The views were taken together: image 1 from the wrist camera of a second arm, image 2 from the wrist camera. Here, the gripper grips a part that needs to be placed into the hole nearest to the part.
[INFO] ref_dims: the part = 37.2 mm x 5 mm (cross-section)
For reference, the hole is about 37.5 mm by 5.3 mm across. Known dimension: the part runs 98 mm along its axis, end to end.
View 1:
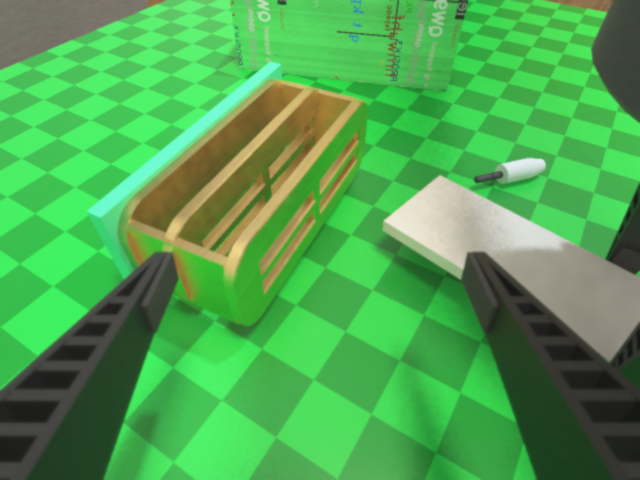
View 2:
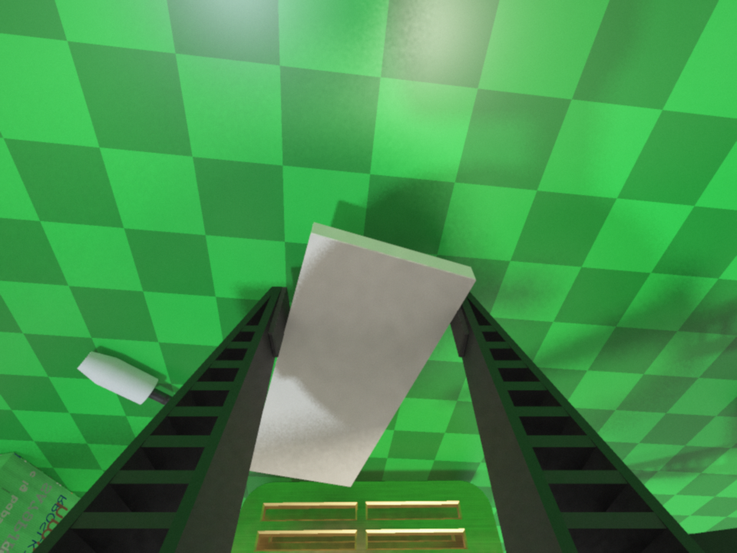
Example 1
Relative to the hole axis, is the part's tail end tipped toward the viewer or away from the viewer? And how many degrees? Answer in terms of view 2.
6° toward
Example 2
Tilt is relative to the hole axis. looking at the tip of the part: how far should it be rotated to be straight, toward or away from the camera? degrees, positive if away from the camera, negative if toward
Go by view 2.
-6°
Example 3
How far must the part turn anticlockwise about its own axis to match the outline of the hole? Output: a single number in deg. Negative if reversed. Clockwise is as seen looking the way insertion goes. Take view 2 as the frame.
1
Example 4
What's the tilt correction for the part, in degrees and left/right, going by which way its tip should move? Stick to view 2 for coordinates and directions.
17° right
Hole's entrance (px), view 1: (340, 179)
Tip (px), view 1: (412, 201)
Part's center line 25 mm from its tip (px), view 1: (468, 233)
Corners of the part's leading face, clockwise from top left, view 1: (383, 220), (439, 175), (437, 184), (382, 230)
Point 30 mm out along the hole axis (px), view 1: (409, 200)
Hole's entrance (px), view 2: (309, 511)
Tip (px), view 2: (301, 471)
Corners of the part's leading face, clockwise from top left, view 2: (250, 456), (350, 473), (350, 487), (247, 470)
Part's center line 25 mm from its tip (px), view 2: (317, 434)
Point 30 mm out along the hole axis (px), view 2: (301, 473)
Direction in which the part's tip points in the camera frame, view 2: [-0.31, 0.78, 0.55]
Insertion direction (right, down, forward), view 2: [0.00, 0.82, 0.57]
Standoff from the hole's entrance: 31 mm
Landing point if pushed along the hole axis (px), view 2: (308, 511)
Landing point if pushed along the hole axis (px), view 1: (340, 179)
